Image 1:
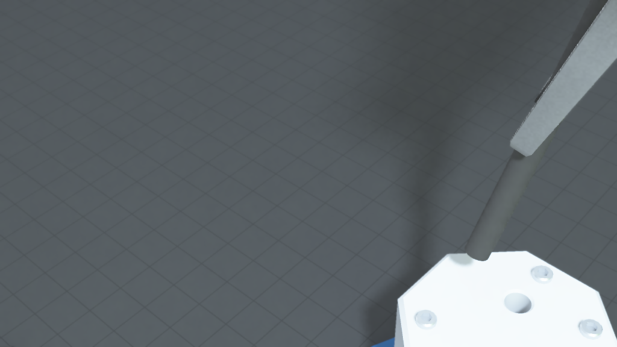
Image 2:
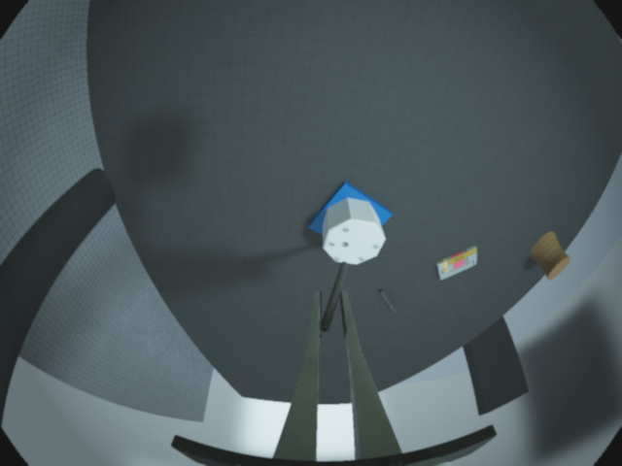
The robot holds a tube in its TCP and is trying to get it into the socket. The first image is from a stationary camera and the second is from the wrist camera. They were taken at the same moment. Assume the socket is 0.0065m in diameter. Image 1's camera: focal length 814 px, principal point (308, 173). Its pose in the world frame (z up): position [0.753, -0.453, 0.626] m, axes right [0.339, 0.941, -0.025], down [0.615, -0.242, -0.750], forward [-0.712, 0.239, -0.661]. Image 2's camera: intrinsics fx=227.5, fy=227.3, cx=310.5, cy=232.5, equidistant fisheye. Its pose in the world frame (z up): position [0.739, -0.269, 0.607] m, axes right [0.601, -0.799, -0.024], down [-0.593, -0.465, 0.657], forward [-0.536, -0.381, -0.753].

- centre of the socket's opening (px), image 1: (518, 301)
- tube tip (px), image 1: (476, 252)
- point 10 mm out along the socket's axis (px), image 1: (524, 273)
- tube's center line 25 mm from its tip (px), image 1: (520, 167)
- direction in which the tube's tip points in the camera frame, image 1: [-0.28, 0.80, 0.53]
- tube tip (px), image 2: (344, 264)
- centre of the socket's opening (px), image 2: (344, 245)
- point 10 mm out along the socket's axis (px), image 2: (345, 253)
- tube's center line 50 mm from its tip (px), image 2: (330, 308)
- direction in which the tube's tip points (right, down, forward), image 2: [0.29, -0.48, 0.83]
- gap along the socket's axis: 10.6 mm
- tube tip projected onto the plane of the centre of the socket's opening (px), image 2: (343, 255)
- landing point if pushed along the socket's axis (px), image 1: (471, 282)
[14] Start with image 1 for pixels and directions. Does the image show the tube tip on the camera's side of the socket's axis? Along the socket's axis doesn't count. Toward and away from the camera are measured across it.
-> no
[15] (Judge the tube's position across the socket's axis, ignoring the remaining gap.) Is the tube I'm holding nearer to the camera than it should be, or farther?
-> It's farther than it should be.
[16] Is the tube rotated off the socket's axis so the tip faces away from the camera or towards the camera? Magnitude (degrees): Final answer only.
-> towards, 13°
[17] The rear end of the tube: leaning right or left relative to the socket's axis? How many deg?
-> right, 14°
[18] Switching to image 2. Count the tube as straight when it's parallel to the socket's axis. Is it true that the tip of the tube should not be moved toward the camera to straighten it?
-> No
